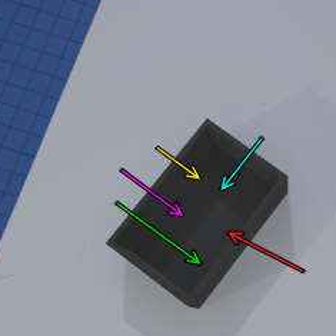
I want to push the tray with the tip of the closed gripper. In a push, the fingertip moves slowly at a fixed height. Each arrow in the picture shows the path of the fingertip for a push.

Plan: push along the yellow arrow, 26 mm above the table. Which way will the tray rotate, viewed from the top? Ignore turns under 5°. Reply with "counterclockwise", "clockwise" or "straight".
clockwise
